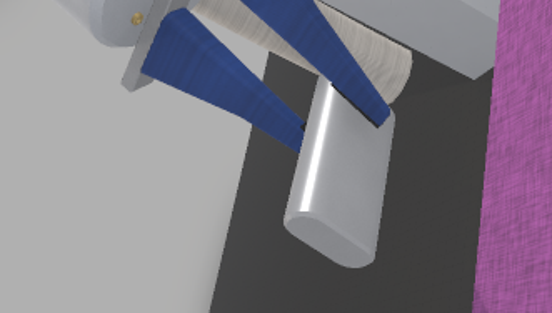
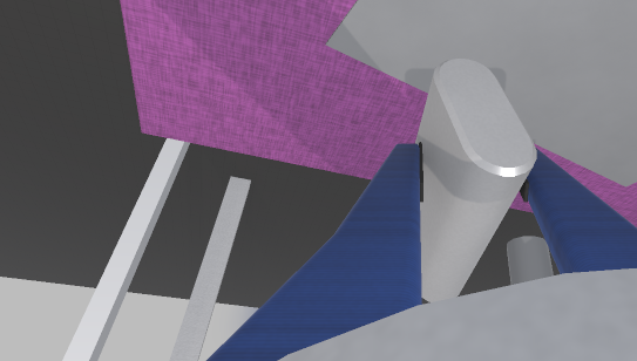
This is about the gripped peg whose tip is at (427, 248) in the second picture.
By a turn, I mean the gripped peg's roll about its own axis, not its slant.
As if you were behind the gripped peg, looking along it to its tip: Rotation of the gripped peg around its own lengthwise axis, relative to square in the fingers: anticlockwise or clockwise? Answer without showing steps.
Anticlockwise
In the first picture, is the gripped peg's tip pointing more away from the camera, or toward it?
Toward
